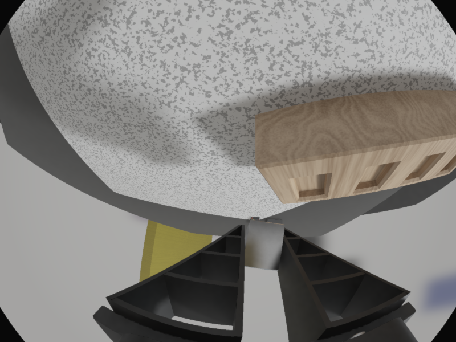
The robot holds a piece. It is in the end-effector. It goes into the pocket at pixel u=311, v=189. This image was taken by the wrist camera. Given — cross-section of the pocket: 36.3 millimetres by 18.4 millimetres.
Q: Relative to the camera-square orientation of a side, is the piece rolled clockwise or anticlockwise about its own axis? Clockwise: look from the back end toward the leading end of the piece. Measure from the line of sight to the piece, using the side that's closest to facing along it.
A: clockwise

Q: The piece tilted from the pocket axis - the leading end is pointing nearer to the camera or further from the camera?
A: further

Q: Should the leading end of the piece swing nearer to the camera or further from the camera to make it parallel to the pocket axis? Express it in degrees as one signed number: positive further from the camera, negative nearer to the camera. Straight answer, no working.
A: -3

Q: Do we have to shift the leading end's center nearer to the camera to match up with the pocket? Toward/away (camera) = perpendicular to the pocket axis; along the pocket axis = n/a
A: yes

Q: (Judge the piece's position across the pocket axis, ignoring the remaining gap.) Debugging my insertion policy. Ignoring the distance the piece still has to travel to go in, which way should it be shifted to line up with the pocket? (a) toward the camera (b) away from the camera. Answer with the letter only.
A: a

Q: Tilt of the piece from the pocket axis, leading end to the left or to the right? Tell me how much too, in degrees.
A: right, 6 degrees

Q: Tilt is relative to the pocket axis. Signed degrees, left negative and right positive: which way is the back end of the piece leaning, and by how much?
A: -6°

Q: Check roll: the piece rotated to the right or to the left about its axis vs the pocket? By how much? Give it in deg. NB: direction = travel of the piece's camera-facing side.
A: right, 25 degrees

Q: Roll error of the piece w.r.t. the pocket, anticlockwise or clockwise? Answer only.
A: clockwise

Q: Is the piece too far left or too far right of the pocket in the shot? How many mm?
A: Left, 29.9 mm
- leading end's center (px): (262, 227)
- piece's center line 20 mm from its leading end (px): (257, 260)
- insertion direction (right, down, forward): [0.09, -0.89, 0.45]
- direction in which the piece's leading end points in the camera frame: [0.20, -0.87, 0.45]
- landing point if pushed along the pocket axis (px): (263, 195)
